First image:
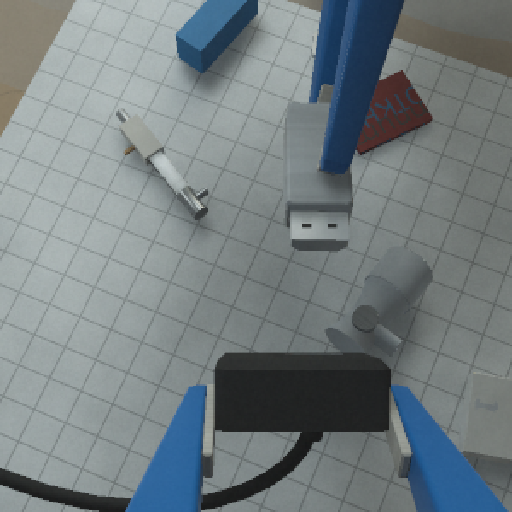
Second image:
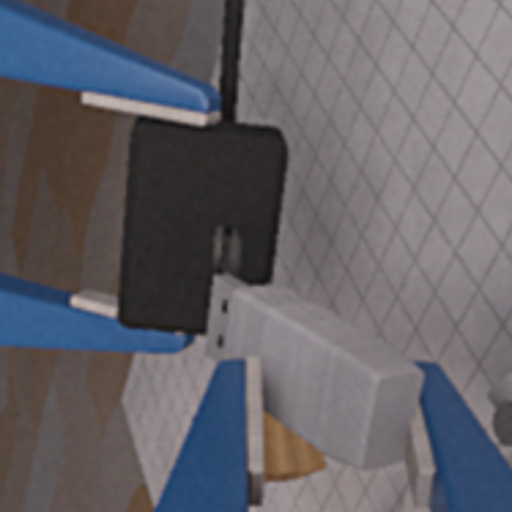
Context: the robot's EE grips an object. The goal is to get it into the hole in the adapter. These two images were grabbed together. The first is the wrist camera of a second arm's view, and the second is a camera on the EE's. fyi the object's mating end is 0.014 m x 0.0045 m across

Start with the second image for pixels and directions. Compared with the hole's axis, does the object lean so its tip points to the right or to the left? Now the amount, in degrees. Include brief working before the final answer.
Tip at x=219, y=313
30 mm back along its center line: x=332, y=383
If it were straight, that would be at x=222, y=382
The difference has a component of 111.9 px to the right
At about 6.97 px/mm, that's 111.9 / 6.97 = 16.1 mm
Its tail end leans asin(16.1 / 30) = 32° that way, so its tip points to the left
=> 32° left
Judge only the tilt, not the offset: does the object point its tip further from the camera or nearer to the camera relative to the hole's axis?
Nearer
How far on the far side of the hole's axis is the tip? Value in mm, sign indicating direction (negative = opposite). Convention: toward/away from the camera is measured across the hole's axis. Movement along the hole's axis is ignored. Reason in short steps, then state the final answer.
The second image: tip at x=219, y=313, hole at x=225, y=264
The first image: tip at x=319, y=245, hole at x=313, y=354
Let g be the gap along the axis, d the offset away from the second image's camera, and s the offset to the right in the second image
s ≈ -1.4 mm
In the second image it looks 8.0 mm out along the axis: 0.28 g + 0.96 d + 0.01 s = 8.0
In the first image it looks 26.2 mm out along the axis: 1.0 g + 0.02 d + 0.06 s = 26.2
Solving: g = 26.3 mm, d = 0.7 mm
=> 0.7
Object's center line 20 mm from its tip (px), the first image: x=316, y=182
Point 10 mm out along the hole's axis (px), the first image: x=313, y=313
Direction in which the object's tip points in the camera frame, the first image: [-0.02, 0.91, -0.42]
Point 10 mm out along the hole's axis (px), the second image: x=226, y=280
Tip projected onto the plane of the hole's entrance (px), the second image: x=218, y=268
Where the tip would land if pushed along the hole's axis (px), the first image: x=317, y=354
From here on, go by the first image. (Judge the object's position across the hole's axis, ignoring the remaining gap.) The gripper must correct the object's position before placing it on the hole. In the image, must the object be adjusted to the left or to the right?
To the left
